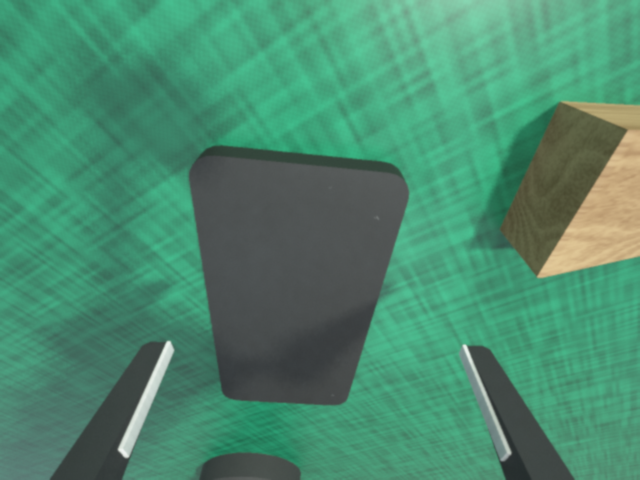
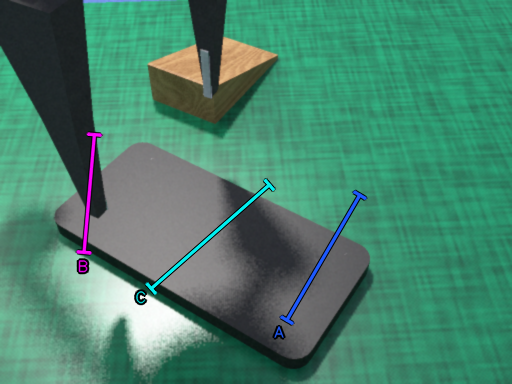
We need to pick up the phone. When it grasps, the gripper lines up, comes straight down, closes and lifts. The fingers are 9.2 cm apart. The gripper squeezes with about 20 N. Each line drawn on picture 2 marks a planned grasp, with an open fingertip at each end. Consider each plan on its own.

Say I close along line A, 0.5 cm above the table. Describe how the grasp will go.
A finger hits the phone on the way in.

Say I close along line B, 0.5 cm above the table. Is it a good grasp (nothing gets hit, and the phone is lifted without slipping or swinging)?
No
